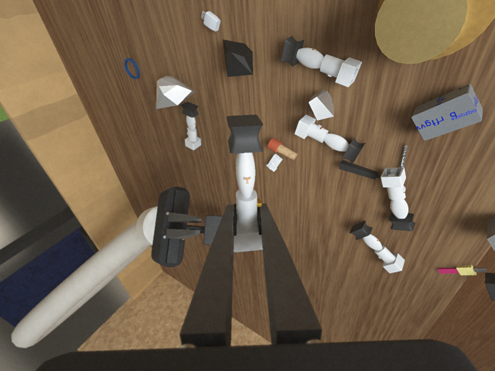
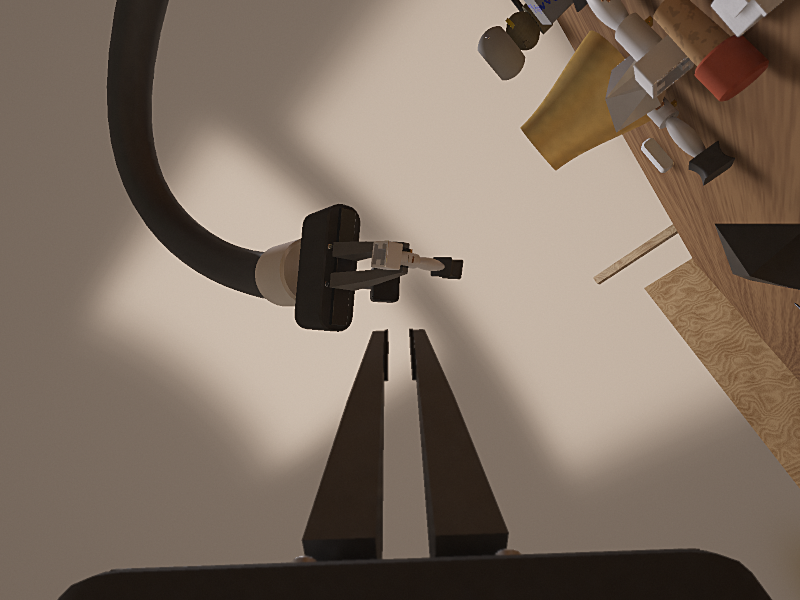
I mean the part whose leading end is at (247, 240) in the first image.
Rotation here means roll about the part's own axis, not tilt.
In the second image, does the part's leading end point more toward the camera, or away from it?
toward
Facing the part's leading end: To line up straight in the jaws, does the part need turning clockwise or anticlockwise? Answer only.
anticlockwise
